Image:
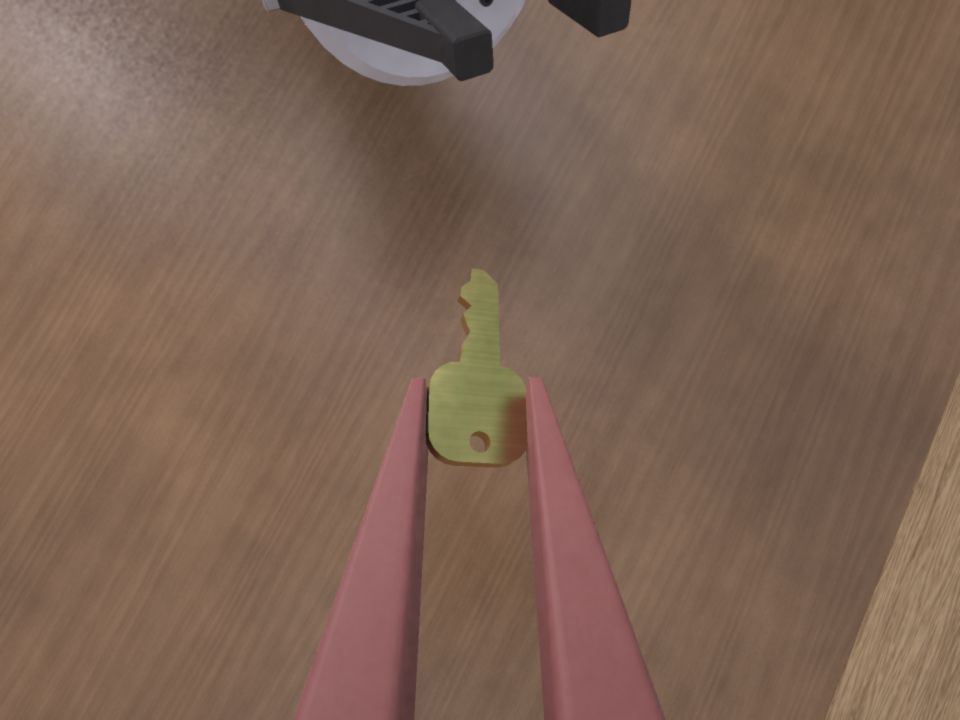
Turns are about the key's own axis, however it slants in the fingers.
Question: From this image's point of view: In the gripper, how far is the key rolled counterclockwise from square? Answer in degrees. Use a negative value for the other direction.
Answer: -15
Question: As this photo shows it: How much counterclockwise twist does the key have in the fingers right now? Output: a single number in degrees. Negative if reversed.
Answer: -15
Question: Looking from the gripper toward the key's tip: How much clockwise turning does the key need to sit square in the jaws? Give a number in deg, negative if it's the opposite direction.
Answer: -15
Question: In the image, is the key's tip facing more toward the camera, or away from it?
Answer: away
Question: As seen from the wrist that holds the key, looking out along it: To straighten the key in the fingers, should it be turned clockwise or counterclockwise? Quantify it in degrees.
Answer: 15° counterclockwise
